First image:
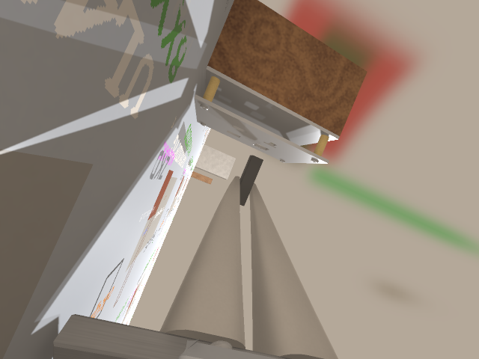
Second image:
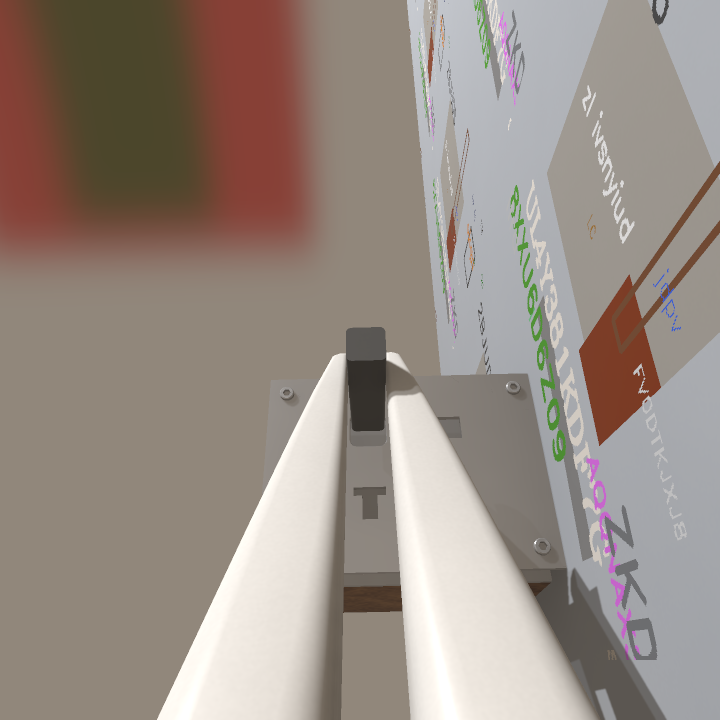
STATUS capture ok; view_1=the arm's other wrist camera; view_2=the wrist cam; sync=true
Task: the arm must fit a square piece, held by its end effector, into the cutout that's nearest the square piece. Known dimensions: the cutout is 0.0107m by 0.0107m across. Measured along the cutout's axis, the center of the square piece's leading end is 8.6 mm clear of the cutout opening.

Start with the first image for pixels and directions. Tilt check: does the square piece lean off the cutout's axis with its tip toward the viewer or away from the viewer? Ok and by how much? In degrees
0°

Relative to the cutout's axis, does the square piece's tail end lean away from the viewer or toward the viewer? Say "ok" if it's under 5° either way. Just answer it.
ok

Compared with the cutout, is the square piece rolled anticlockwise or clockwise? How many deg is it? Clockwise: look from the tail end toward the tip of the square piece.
0°
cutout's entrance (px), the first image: (261,147)
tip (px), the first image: (256,157)
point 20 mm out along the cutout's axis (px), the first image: (250,171)
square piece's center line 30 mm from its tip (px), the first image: (241,194)
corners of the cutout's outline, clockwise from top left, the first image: (252,144), (256,143), (269,149), (265,150)
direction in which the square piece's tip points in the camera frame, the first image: [0.39, -0.92, -0.01]
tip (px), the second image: (367,416)
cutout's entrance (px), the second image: (368,429)
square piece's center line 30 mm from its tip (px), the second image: (366,359)
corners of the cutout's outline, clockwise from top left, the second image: (350,414), (385,413), (386,445), (350,446)
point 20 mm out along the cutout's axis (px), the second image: (367,396)
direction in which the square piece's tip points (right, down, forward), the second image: [0.02, 0.54, 0.84]
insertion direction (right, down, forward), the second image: [0.02, 0.54, 0.84]
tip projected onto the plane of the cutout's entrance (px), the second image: (368,429)
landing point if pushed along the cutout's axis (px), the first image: (261,147)

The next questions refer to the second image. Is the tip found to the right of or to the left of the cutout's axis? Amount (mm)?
0.0 mm
